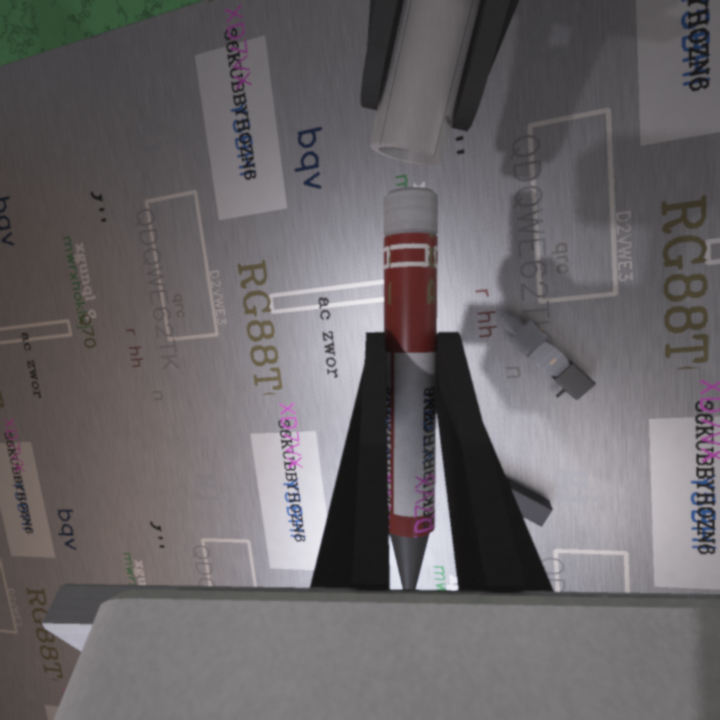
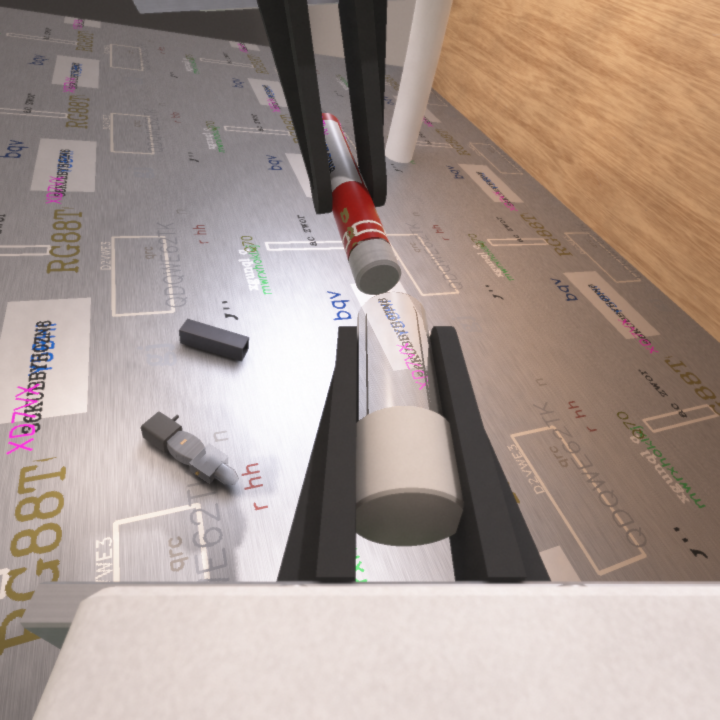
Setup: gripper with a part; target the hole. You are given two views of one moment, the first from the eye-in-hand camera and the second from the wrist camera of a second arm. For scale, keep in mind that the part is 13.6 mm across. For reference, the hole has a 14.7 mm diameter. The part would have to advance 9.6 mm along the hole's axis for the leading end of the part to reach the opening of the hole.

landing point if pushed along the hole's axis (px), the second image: [380, 300]

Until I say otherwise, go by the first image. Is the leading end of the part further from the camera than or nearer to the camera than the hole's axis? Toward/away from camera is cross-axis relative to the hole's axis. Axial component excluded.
nearer
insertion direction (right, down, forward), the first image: [0.22, -0.94, -0.25]

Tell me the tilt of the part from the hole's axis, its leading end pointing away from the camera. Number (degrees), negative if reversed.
+9.9

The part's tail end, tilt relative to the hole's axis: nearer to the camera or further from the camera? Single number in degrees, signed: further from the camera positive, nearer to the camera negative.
-9.9
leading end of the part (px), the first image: [410, 193]
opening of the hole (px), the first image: [406, 155]
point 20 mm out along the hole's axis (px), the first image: [388, 233]
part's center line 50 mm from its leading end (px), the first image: [409, 391]
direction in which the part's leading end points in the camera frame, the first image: [0.00, -1.00, -0.08]

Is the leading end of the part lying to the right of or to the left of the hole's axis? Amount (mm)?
right, 3 mm

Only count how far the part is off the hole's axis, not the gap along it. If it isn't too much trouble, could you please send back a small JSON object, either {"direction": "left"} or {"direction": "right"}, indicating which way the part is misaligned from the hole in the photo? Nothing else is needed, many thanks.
{"direction": "right"}
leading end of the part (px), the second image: [379, 280]
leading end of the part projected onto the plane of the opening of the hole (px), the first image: [420, 153]
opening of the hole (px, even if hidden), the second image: [391, 319]

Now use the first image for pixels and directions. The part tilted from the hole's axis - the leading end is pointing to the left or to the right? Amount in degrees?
left, 13.4°

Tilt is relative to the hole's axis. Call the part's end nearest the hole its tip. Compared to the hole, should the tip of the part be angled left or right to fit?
Right.
